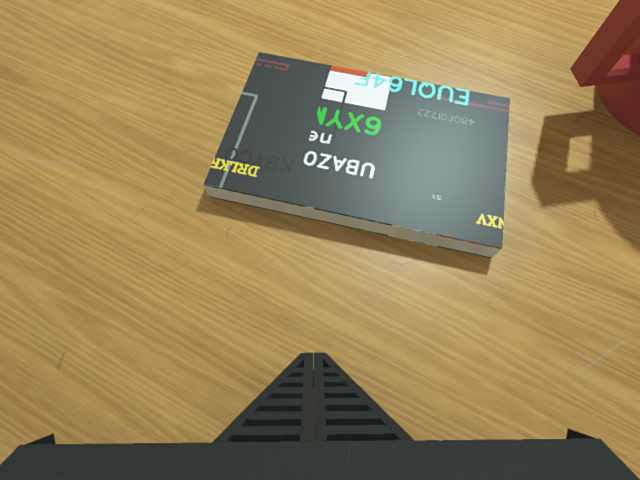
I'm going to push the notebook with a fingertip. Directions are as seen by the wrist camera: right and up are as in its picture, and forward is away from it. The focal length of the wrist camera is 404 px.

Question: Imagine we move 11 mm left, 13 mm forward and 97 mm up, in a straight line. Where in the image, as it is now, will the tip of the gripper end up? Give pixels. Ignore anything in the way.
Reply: [287, 112]

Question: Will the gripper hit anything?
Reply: No.

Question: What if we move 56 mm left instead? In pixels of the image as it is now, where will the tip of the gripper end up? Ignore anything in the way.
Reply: [164, 360]

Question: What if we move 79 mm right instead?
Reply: [524, 360]
